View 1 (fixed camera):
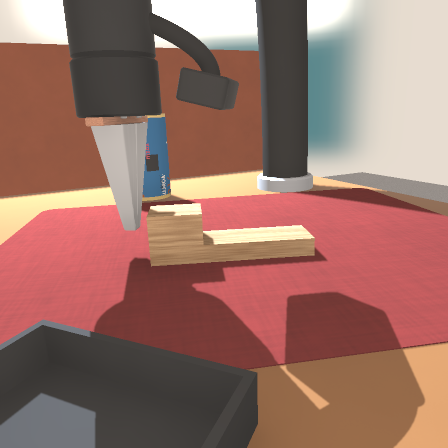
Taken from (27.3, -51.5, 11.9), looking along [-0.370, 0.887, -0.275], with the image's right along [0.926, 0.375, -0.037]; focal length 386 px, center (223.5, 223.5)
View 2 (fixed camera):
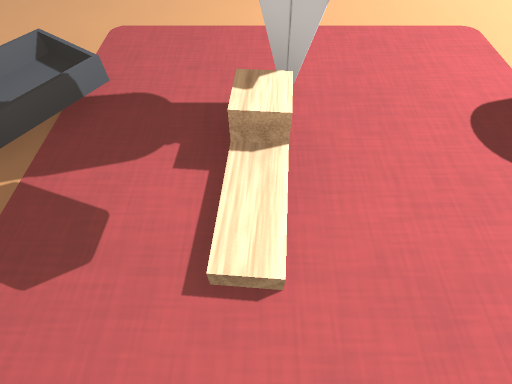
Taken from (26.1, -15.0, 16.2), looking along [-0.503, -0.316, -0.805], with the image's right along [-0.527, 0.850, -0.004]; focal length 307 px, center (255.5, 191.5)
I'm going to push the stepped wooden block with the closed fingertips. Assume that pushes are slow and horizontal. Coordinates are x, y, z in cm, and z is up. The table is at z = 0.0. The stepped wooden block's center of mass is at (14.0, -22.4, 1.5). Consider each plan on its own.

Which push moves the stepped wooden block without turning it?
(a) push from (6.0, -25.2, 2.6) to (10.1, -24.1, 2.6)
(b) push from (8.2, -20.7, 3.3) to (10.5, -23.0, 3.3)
(a)

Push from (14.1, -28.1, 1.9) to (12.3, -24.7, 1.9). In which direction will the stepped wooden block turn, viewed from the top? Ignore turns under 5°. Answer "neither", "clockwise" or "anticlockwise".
clockwise

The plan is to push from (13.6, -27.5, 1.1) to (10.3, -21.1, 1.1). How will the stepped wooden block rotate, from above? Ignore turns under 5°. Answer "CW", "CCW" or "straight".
CW

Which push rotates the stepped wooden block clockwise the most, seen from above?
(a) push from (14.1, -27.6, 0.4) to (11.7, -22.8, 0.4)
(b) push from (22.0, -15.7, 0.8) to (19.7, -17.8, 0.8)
(a)
